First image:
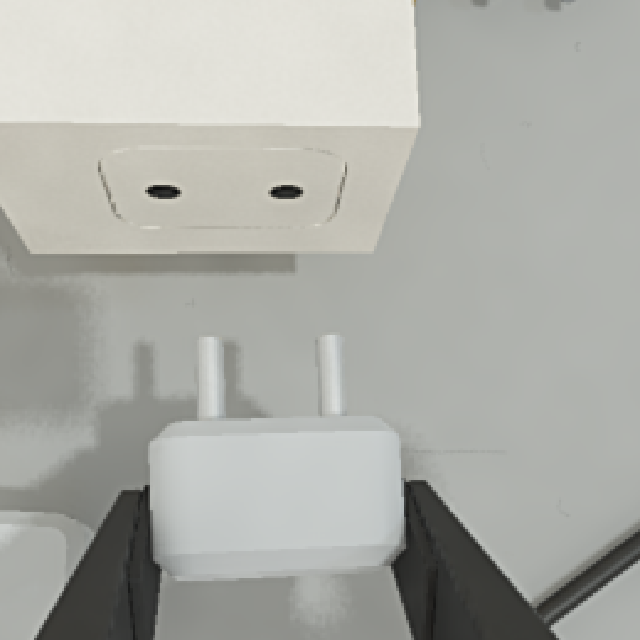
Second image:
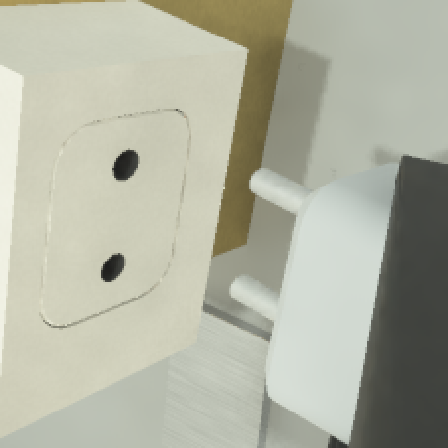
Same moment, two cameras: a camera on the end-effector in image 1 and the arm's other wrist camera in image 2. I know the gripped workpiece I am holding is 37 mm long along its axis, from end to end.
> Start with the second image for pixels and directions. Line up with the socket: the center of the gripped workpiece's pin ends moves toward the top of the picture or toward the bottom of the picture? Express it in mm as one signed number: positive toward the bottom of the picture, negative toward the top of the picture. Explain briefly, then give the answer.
Leading end at (246, 233), socket at (119, 217)
Gap along the axis ≈ 22.1 mm
Pushed straight in, it lands at (142, 179)
Its miss has a component of 45.1 px toward the top of the picture
Scale that way ≈ 6.09 px/mm
Offset = 45.1 / 6.09 = 7.4 mm
Final answer: +7.4

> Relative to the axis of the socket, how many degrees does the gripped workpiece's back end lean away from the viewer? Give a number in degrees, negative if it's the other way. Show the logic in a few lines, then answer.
If it were straight, the gripped workpiece would be seen about 59° from end-on
It's seen about 57° from end-on
Its back end leans 59 - 57 = 2° toward the viewer, so its leading end points away from the viewer
Final answer: -2
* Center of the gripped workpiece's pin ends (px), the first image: (269, 337)
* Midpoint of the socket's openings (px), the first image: (225, 192)
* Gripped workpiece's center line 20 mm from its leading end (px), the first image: (275, 461)
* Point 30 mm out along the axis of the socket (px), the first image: (231, 380)
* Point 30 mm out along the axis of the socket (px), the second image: (262, 295)
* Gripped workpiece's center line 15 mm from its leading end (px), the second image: (321, 273)
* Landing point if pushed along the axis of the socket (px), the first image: (264, 203)
